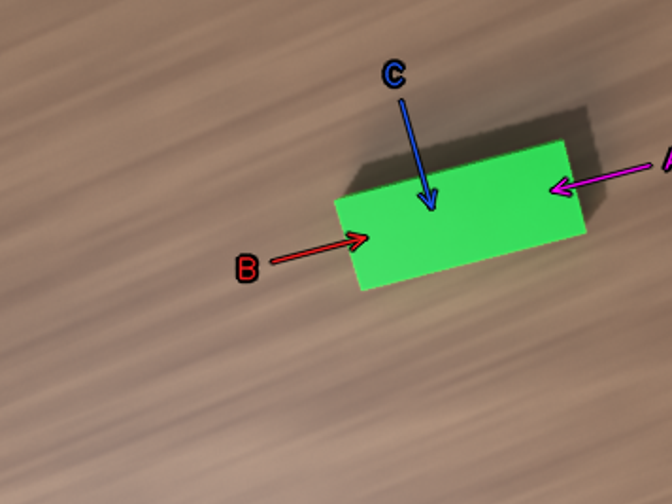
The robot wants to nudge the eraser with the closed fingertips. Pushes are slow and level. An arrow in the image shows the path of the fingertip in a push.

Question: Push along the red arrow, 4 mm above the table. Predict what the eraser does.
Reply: It slides along with almost no turn.
